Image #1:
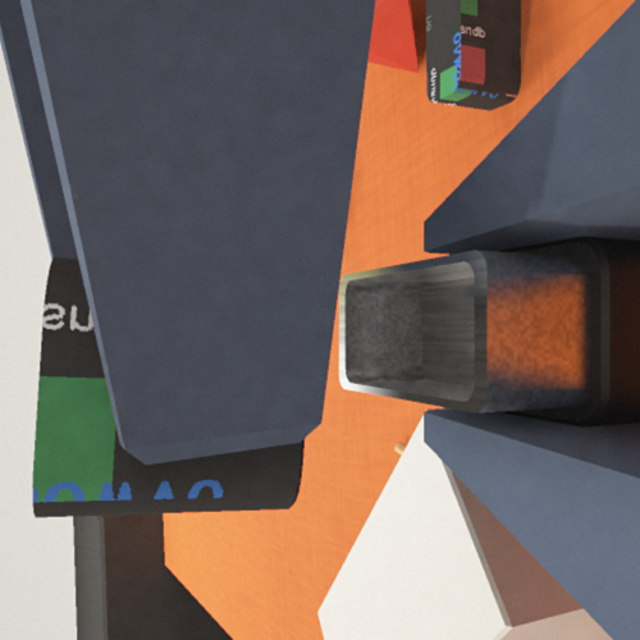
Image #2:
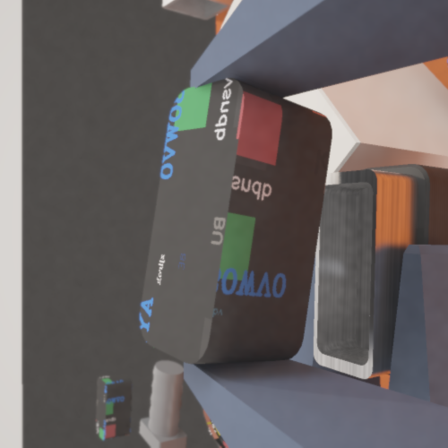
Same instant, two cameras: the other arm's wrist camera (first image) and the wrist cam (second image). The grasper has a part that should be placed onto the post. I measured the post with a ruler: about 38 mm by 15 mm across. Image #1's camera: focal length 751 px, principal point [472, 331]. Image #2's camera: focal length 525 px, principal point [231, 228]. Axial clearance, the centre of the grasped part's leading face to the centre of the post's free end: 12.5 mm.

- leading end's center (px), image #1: [269, 375]
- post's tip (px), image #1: [398, 331]
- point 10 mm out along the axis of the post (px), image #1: [311, 331]
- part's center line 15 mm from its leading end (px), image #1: [121, 369]
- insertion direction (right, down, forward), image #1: [0.86, 0.00, 0.50]
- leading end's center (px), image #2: [277, 233]
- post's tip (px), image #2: [343, 271]
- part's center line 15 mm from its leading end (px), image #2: [211, 221]
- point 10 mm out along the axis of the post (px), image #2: [304, 273]
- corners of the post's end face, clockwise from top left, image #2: [317, 174], [377, 168], [372, 381], [313, 362]
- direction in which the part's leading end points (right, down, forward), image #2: [0.77, 0.13, 0.62]
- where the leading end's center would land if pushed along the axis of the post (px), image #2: [325, 233]
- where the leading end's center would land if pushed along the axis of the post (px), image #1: [373, 372]
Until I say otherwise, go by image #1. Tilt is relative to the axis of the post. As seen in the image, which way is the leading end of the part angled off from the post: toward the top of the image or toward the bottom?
bottom
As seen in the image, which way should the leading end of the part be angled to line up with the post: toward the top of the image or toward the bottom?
top
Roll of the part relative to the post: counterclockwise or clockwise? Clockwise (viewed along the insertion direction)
clockwise
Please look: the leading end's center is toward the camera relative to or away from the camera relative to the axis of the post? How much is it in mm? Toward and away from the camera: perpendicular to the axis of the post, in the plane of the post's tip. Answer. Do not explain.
away, 7 mm
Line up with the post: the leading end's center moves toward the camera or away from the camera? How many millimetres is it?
toward, 7 mm
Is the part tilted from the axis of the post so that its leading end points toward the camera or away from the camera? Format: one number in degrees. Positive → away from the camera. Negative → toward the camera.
-6
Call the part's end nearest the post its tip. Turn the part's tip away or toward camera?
away
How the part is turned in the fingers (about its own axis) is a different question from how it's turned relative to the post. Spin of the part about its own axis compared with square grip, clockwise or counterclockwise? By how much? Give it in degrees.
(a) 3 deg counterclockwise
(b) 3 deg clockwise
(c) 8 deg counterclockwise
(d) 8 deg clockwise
b
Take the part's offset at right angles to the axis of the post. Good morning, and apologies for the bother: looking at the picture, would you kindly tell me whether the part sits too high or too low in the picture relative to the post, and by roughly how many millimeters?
Too low, by 5 mm
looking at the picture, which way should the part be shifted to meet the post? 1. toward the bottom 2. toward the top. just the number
2
